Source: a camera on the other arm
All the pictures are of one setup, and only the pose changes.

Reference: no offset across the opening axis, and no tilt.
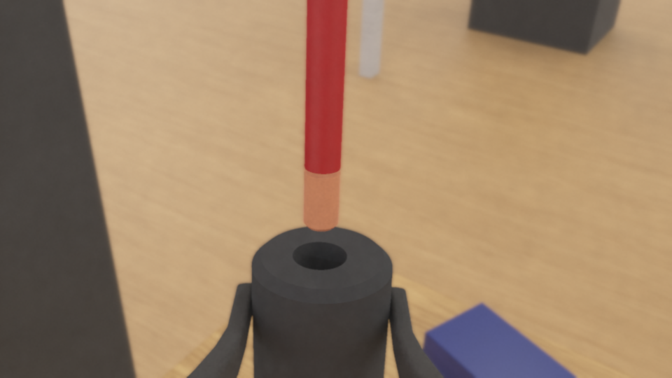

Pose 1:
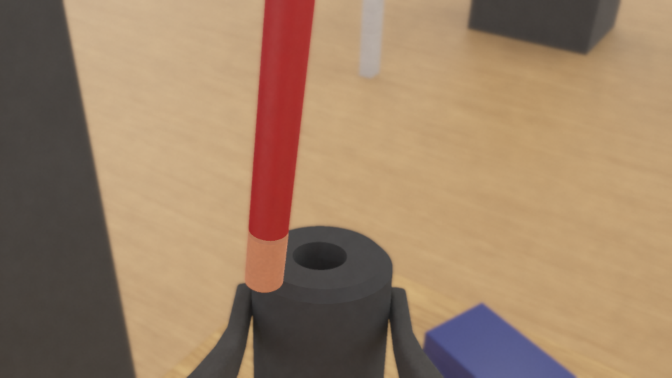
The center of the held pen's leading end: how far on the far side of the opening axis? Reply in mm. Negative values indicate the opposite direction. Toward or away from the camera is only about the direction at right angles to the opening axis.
-14.0
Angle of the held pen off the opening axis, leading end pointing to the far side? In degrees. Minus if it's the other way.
8.7

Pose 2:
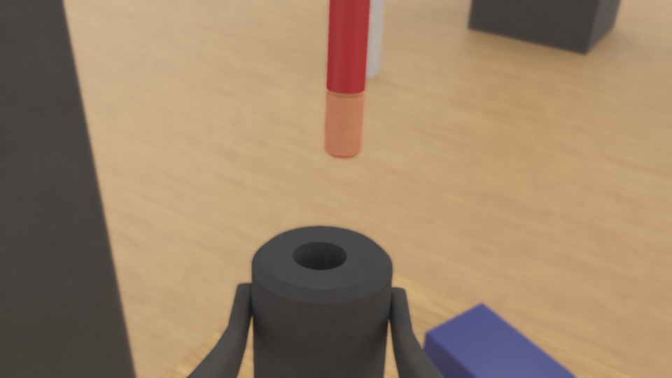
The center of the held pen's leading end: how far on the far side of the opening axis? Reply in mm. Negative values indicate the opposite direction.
-0.2
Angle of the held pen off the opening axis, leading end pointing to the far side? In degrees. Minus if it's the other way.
-1.6

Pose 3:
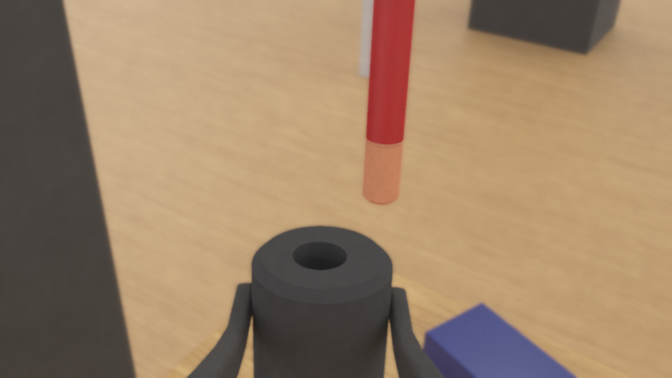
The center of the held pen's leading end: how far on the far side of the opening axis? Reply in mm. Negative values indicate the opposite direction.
-0.8
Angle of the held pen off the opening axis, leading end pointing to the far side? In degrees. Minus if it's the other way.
0.0

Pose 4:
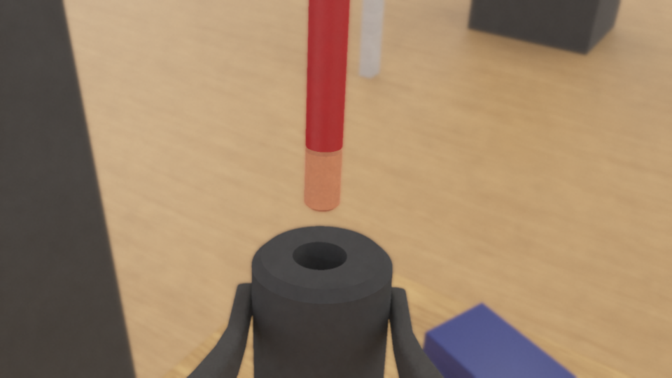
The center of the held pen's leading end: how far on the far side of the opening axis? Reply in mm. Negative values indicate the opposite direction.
-1.5
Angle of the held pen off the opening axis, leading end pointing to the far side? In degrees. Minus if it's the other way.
0.2

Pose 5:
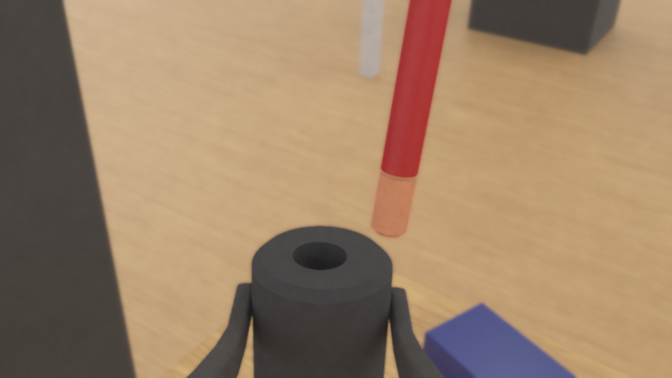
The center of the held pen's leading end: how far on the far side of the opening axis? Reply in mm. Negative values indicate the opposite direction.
-3.5
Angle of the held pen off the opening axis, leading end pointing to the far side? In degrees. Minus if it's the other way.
-4.3

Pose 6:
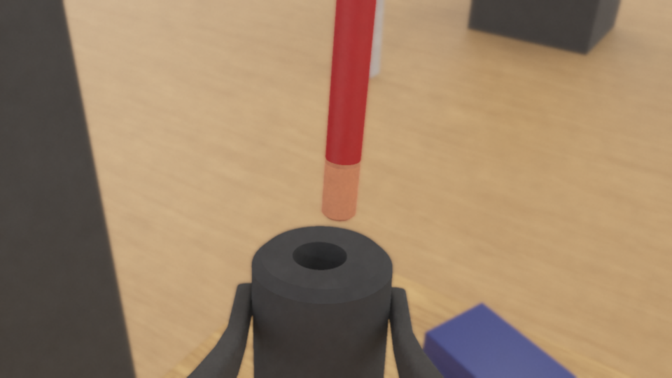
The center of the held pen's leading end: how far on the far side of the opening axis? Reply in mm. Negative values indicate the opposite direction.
2.6
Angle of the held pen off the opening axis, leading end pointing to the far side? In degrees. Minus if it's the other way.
0.7

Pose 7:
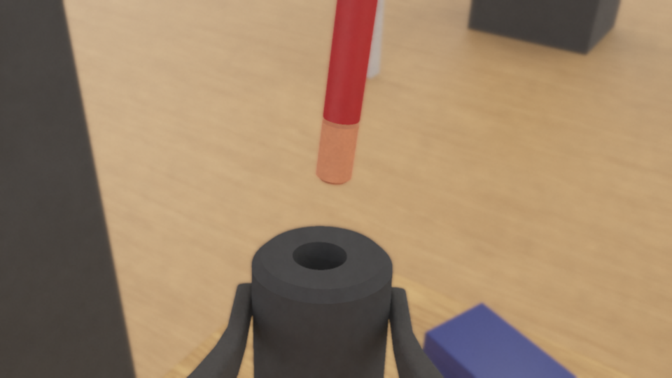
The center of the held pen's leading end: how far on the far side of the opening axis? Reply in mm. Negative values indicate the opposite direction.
1.0
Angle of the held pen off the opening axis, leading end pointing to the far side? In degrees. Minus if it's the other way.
0.3
